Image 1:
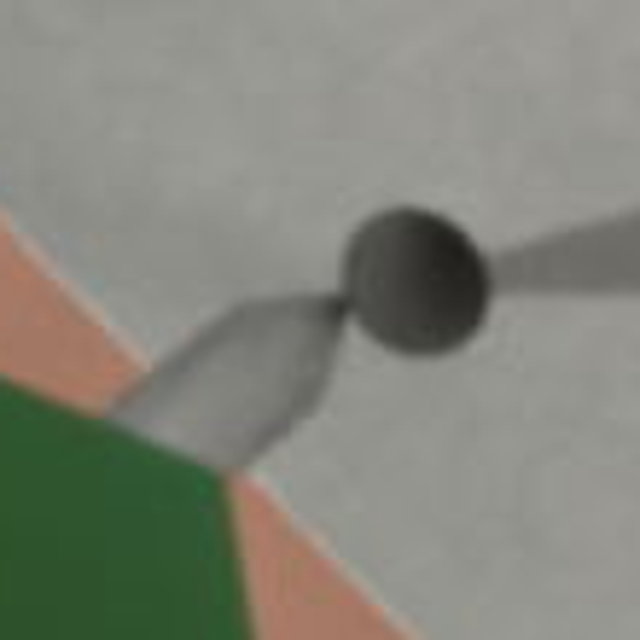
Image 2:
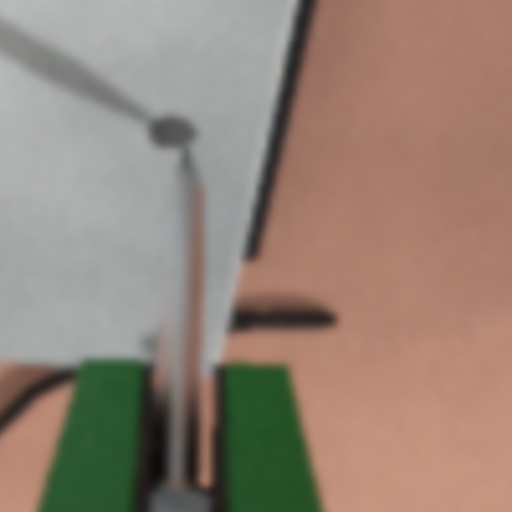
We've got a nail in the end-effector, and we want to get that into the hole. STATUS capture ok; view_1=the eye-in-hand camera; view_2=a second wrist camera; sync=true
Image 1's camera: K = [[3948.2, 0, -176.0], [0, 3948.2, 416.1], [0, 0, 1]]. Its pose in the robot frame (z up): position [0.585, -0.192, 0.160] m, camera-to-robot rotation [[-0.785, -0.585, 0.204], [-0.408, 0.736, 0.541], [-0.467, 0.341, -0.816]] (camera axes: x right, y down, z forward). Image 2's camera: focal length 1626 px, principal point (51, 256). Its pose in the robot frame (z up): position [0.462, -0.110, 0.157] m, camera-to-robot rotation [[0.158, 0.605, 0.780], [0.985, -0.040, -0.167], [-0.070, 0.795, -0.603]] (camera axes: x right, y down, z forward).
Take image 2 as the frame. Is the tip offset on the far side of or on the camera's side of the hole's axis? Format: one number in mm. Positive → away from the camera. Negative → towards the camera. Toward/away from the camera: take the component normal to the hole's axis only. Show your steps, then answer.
Image 2: tip at (187, 149), hole at (171, 132)
Image 1: tip at (343, 300), hole at (414, 283)
Let g be the gap along the axis, d the offset away from image 2's camera, and s the offset to the right in image 2
s ≈ 1.8 mm
In image 2 it looks 1.8 mm out along the axis: 0.75 g + 0.66 d = 1.8
In image 1 it looks -1.3 mm across the axis (down is positive): -0.99 d + 0.11 s = -1.3
Solving: g = 1.1 mm, d = 1.5 mm
So: 1.5
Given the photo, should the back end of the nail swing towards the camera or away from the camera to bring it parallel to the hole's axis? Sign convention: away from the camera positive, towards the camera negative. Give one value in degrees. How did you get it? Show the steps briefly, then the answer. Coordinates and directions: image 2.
If it were straight, the nail would be seen about 49° from end-on
It's seen about 50° from end-on
Its back end leans 50 - 49 = 1° away from the camera, so its tip points towards the camera
So: -1
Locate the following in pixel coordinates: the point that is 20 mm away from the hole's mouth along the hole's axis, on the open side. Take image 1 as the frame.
(196, 481)
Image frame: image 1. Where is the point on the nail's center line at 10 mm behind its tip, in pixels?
(233, 390)
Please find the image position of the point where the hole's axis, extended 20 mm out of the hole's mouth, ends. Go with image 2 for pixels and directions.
(167, 274)
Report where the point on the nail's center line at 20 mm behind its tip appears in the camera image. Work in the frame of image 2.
(182, 293)
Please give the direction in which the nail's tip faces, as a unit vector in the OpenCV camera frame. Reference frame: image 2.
[0.07, -0.80, 0.59]
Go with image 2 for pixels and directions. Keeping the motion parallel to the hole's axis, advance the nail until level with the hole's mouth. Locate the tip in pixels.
(187, 141)
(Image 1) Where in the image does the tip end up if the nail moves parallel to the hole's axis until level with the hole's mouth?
(354, 290)
